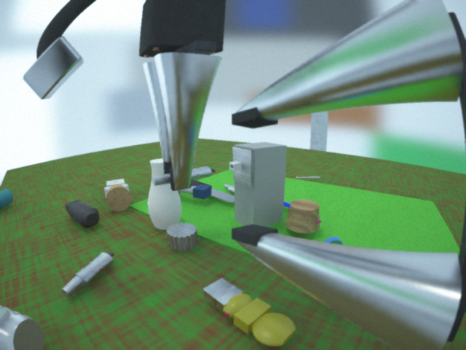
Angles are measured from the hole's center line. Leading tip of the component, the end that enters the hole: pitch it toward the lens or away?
Toward the lens

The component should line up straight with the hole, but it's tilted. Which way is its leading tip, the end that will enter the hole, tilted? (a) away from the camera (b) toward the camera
a

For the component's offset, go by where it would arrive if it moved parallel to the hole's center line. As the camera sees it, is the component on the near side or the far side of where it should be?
the far side

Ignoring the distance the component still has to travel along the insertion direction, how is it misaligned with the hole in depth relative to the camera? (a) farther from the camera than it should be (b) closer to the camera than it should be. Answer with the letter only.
a

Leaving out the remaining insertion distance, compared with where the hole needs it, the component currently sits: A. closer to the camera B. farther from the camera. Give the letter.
B
